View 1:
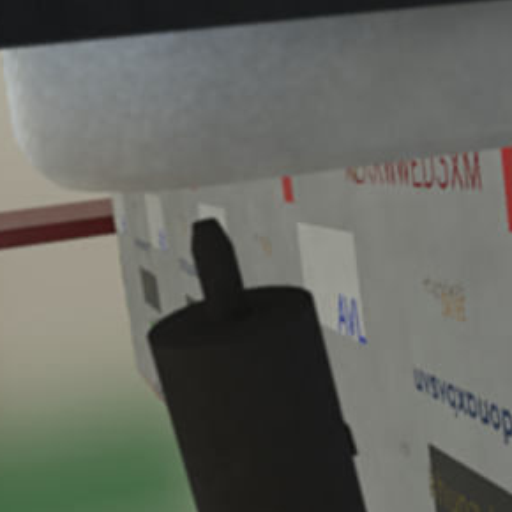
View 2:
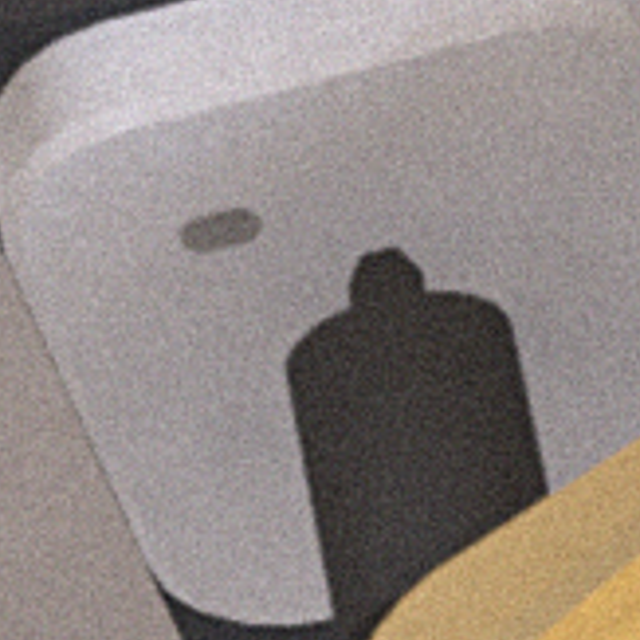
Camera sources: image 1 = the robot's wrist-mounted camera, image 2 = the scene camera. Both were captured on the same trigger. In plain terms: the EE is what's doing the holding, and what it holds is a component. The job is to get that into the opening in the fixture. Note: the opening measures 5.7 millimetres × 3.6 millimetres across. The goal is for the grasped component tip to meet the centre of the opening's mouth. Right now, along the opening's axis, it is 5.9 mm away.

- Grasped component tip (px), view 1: (205, 222)
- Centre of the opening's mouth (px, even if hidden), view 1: (171, 136)
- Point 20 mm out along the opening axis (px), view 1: (200, 365)
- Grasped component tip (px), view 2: (380, 257)
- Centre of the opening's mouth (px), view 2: (220, 230)
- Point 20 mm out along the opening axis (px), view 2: (257, 451)
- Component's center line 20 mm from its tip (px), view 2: (432, 505)
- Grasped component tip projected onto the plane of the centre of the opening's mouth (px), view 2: (368, 194)
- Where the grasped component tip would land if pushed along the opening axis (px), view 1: (195, 146)
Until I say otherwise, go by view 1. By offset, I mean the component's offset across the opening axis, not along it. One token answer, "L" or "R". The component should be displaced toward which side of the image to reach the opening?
L
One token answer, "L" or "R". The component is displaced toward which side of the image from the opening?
R
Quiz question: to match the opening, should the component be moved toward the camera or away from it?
Away from it
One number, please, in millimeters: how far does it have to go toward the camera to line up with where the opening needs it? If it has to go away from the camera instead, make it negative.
-10.0 mm
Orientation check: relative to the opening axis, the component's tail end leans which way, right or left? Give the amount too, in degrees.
Right, 8°
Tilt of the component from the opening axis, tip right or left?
Left
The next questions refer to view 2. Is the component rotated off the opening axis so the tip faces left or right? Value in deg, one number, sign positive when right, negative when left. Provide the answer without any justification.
-1
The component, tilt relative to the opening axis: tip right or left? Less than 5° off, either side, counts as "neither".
neither
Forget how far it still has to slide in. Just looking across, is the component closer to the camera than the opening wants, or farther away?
closer
